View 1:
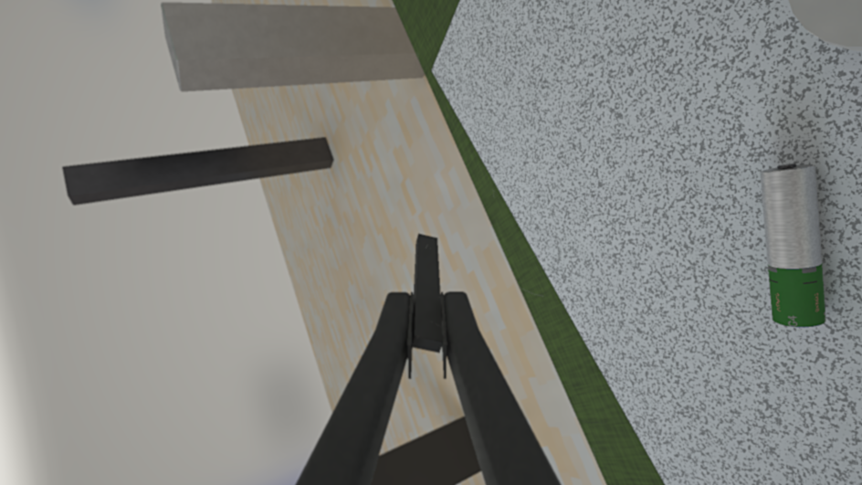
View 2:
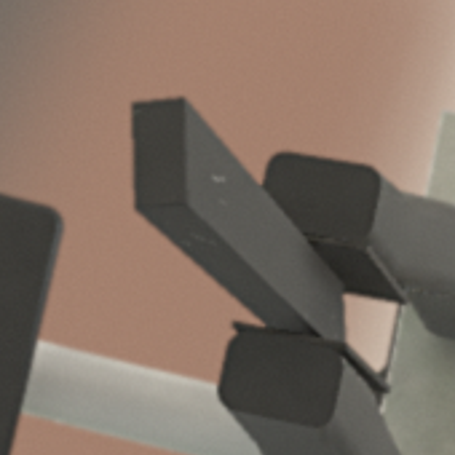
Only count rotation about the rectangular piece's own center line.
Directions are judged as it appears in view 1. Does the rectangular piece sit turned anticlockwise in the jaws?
No

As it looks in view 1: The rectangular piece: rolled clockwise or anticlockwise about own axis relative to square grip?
Clockwise

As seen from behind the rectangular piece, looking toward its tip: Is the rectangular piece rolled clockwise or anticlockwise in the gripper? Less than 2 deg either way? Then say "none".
Clockwise
